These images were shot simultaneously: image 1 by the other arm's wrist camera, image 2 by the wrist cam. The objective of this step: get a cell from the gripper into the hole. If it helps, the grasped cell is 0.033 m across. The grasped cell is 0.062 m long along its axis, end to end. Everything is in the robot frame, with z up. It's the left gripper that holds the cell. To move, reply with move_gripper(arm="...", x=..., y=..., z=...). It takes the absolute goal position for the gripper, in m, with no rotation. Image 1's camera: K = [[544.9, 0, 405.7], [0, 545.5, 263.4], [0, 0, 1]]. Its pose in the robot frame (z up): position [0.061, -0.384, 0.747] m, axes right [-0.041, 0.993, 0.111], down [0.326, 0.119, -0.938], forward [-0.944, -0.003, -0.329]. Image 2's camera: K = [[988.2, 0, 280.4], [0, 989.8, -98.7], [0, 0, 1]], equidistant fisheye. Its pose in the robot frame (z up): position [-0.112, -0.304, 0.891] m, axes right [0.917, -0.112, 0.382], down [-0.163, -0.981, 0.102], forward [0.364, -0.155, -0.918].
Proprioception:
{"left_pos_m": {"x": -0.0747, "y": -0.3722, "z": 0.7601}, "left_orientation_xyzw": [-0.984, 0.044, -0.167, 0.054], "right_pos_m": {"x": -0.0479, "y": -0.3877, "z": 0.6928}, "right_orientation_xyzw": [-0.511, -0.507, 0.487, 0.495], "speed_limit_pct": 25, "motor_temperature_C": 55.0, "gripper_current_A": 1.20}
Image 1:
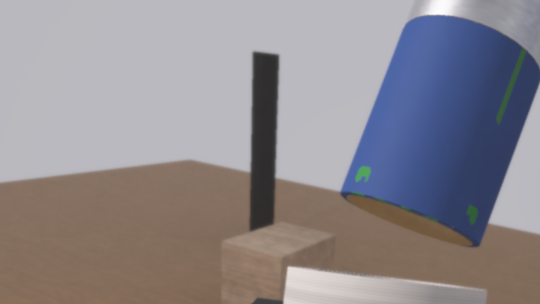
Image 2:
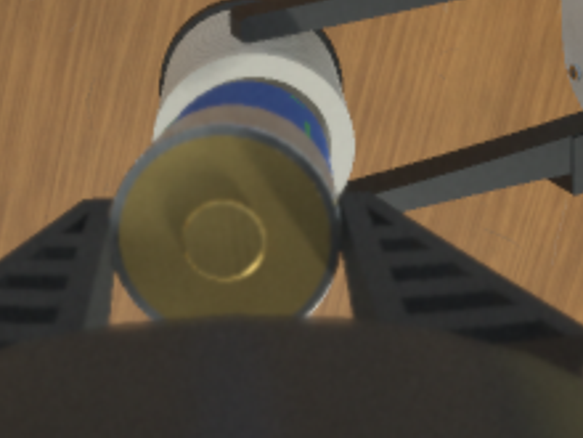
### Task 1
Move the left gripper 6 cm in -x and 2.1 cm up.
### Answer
move_gripper(arm="left", x=-0.1347, y=-0.3722, z=0.7811)
